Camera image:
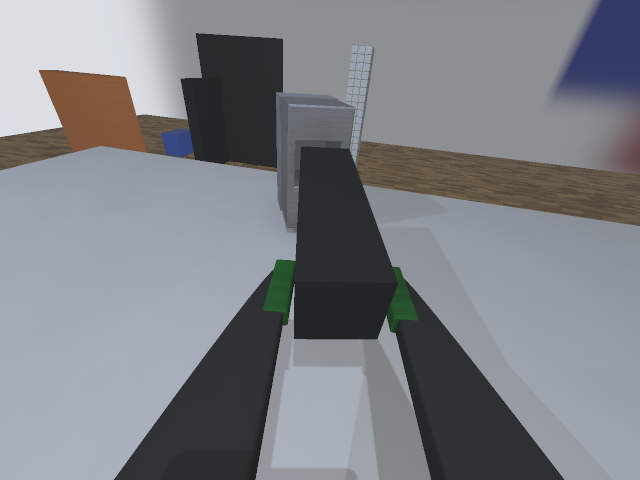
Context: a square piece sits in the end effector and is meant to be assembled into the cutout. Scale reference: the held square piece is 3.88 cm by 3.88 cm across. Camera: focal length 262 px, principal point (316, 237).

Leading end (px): (323, 170)
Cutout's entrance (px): (317, 165)
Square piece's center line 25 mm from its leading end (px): (325, 184)
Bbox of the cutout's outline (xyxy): [294, 141, 341, 186]
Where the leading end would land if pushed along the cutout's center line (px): (318, 163)
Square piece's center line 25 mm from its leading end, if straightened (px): (331, 181)

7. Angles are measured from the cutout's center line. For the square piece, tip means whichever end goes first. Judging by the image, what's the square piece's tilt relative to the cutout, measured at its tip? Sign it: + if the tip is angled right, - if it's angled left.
10.9°

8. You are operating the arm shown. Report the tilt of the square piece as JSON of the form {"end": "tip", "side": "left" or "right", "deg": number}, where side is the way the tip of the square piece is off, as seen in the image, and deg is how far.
{"end": "tip", "side": "right", "deg": 10.9}

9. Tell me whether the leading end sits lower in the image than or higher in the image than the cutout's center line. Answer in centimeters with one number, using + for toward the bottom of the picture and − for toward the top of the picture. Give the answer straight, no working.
-0.10

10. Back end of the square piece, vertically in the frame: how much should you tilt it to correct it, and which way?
4.7°, up

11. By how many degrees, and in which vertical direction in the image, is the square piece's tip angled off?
4.7° up
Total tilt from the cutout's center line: 11.9 deg
